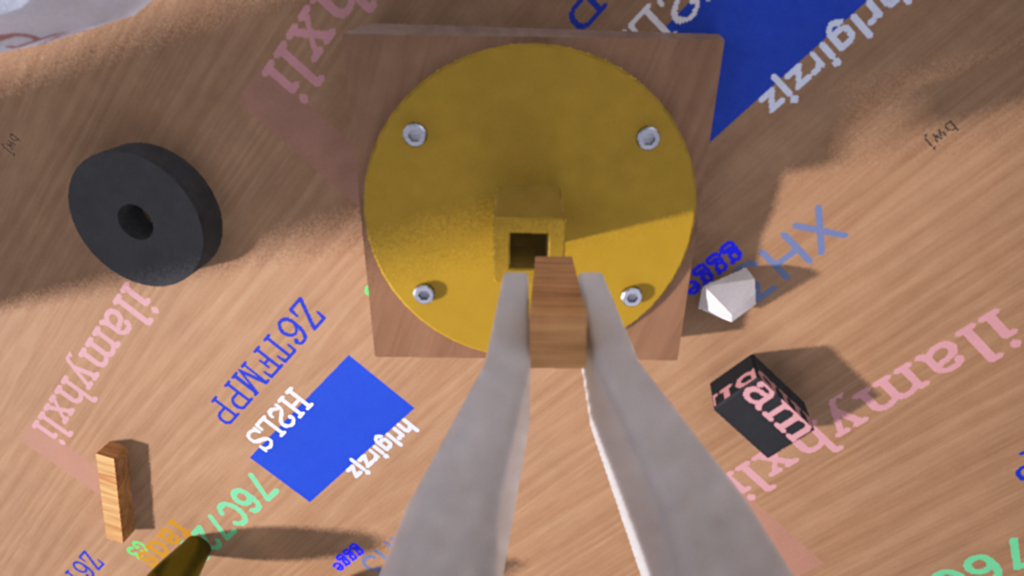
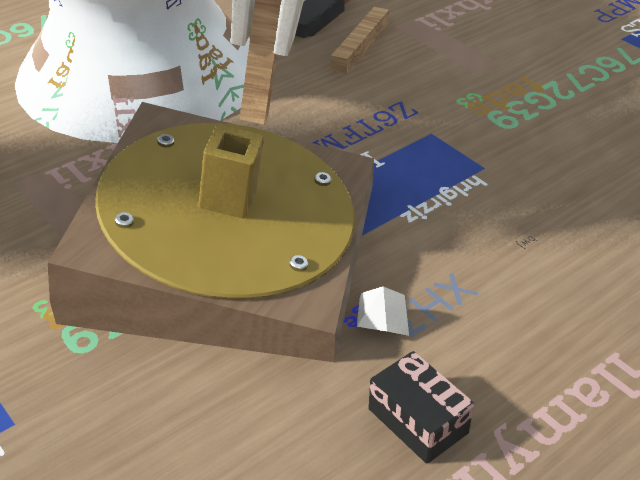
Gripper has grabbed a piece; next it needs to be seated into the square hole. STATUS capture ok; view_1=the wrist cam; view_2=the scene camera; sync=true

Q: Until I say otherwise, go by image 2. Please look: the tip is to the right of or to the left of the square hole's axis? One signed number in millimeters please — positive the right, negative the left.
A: 5.2
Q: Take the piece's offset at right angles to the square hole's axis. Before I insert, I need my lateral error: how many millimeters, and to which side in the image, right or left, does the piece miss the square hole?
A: 5.2 mm, right
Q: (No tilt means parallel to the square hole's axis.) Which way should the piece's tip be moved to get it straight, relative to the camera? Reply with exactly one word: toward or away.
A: away
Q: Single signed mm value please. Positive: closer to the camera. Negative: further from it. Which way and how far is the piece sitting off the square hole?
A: 0.9
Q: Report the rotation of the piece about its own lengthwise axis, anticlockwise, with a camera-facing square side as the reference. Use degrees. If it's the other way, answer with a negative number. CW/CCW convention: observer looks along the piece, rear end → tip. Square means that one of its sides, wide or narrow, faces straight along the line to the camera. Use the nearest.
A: -8
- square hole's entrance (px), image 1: (529, 251)
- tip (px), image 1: (553, 274)
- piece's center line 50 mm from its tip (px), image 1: (557, 335)
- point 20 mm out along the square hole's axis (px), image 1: (530, 289)
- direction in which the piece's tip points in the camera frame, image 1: [0.04, -0.19, 0.98]
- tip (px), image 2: (254, 117)
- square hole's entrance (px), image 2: (234, 143)
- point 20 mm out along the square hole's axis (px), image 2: (240, 94)
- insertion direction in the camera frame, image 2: [-0.16, 0.72, 0.68]
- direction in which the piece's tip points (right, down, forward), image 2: [-0.16, 0.87, 0.46]
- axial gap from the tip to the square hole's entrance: 12.2 mm
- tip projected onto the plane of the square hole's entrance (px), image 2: (249, 147)
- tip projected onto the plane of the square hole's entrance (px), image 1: (551, 252)
